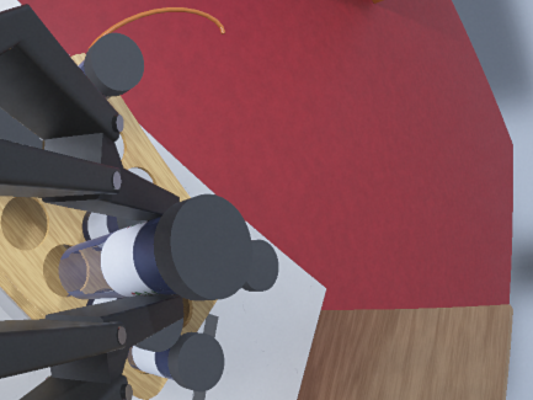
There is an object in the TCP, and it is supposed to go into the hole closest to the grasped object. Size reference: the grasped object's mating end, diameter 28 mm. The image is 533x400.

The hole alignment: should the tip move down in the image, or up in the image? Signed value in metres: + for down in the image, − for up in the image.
-0.0011
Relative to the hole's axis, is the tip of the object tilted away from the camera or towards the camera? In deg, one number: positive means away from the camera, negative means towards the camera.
0
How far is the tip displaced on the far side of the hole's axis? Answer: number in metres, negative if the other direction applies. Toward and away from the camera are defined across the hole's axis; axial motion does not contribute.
-0.0064
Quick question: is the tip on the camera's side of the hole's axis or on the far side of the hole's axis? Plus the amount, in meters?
camera's side, 0.0064 m
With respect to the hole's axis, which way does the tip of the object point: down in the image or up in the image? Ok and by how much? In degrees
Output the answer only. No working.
down, 3 degrees
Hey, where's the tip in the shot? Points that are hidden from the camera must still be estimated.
x=82, y=271
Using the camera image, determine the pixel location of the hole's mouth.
x=66, y=270
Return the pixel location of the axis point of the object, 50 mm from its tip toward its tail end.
x=124, y=263
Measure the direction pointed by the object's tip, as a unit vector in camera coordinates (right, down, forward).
[-0.85, 0.18, 0.49]
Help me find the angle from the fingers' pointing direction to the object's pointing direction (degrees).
54 degrees
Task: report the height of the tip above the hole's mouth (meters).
0.0429 m
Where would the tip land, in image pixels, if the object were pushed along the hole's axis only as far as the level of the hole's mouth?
x=57, y=272
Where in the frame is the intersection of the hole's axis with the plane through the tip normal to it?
x=93, y=269
